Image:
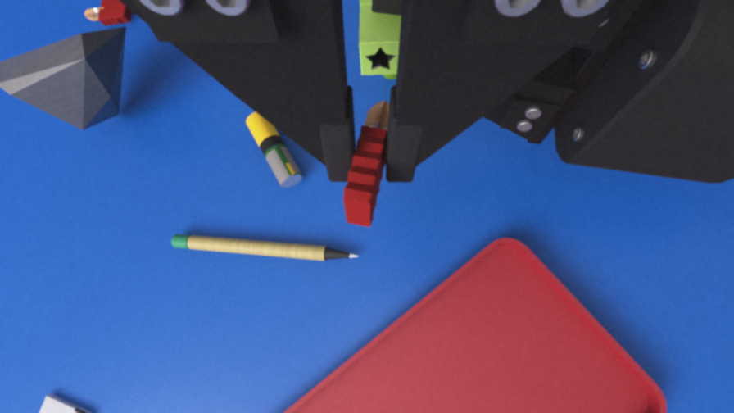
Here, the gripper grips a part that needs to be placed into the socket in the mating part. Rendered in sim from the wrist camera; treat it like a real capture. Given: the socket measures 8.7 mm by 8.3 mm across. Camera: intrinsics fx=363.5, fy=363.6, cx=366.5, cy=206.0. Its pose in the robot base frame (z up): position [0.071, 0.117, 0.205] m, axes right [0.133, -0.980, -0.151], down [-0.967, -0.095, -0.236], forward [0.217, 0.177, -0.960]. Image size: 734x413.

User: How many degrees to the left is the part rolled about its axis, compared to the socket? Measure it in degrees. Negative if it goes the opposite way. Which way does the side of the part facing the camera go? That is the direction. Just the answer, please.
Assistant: -2
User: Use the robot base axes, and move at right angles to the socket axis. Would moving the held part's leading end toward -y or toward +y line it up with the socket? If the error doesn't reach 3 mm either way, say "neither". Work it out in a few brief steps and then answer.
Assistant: Move to the right ≈ -1.2 mm, along [0.13, -0.99, -0.11]
Move away from the viewer ≈ 0.8 mm, along [-0.19, 0.08, -0.98]
y: -1.2 × -0.99 + 0.8 × 0.08 = 1.3 mm
=> neither
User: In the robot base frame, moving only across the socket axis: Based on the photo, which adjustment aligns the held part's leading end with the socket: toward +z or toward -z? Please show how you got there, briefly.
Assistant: Move to the right ≈ -1.2 mm, along [0.13, -0.99, -0.11]
Move away from the viewer ≈ 0.8 mm, along [-0.19, 0.08, -0.98]
z: -1.2 × -0.11 + 0.8 × -0.98 = -0.7 mm
=> -z
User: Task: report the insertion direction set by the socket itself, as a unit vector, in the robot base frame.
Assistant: [0.97, 0.15, -0.18]
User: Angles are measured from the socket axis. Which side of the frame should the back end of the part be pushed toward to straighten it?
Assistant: Right
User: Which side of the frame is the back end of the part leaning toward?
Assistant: Left
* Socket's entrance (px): (380, 59)
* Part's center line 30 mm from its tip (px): (363, 191)
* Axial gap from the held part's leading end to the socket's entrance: 18.5 mm
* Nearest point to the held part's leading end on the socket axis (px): (380, 105)
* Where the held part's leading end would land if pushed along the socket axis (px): (384, 57)
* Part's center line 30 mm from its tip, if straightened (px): (385, 193)
